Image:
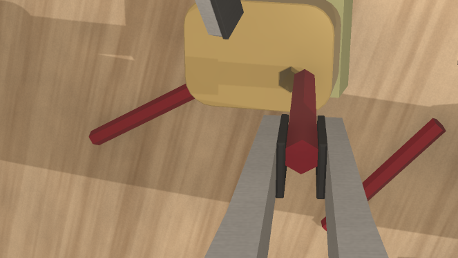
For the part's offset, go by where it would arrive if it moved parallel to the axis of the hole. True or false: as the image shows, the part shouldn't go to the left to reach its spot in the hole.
False
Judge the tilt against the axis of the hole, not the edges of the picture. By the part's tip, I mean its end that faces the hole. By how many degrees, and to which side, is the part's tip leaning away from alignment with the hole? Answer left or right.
8 degrees, left
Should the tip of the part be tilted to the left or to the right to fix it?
The tip should be tilted to the right.
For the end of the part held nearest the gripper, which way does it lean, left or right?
right
